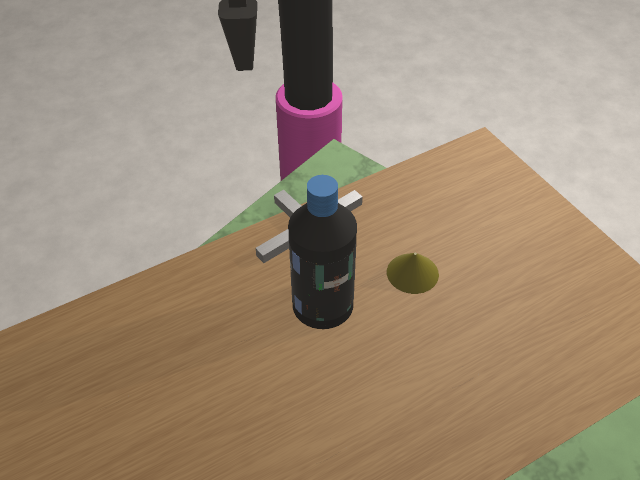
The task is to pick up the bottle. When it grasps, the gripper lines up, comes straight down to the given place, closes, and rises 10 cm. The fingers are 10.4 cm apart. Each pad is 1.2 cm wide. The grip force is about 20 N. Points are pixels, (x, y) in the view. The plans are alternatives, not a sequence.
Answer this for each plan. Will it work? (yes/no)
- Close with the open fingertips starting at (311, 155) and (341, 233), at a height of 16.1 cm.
yes
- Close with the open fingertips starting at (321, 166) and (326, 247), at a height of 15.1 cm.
yes
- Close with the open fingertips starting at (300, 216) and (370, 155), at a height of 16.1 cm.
yes
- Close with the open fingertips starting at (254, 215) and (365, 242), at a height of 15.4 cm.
no
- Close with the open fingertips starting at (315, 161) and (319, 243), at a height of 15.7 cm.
yes
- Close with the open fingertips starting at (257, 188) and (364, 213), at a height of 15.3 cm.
yes
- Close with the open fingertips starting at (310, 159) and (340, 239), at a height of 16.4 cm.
yes
